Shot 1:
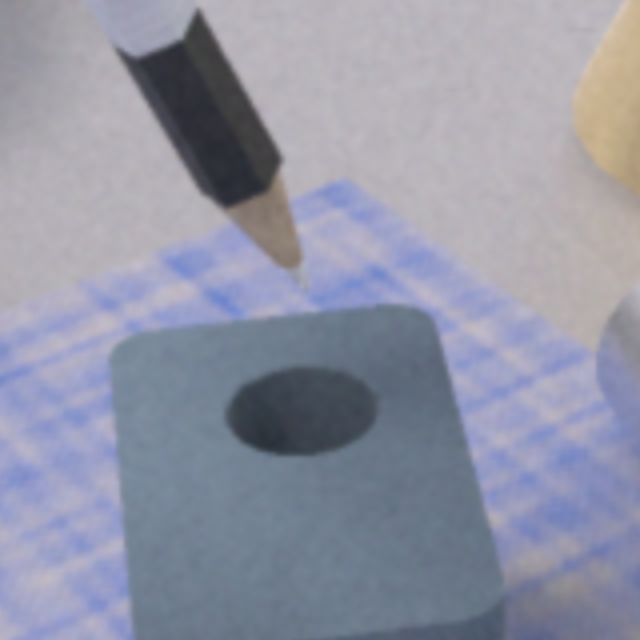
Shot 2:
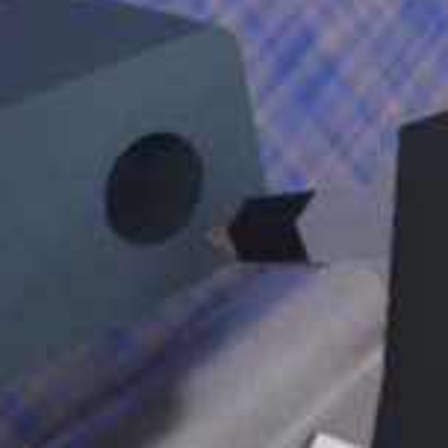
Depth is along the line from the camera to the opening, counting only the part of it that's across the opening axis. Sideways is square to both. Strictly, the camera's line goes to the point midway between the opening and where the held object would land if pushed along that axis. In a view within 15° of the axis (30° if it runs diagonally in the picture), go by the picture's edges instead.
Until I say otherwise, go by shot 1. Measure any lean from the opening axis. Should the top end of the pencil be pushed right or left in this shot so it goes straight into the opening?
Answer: Right.
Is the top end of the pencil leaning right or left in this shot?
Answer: Left.
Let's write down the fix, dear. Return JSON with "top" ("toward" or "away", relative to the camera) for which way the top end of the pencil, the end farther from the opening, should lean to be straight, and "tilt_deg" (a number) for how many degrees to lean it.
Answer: {"top": "away", "tilt_deg": 10}
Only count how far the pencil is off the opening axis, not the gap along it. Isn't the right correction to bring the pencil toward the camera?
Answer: No
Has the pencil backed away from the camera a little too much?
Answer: No
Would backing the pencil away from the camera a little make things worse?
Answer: No
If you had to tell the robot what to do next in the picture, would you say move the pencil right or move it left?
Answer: I'd say move it left.
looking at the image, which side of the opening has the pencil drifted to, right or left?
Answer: right
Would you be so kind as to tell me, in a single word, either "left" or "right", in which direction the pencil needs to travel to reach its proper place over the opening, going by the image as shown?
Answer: left
